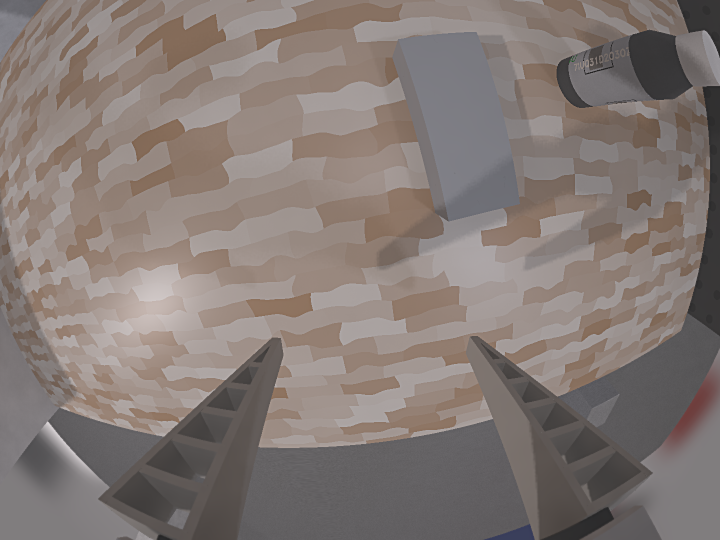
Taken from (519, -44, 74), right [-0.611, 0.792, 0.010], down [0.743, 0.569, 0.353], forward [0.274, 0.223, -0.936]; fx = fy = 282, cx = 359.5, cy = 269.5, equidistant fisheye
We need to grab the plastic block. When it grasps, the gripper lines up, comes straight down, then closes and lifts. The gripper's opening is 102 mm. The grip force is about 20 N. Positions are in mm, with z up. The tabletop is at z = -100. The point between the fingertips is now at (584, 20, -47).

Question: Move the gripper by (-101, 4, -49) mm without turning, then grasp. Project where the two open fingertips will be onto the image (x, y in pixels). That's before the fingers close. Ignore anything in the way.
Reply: (397, 189) and (539, 201)

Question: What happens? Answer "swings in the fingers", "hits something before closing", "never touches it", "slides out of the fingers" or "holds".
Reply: holds
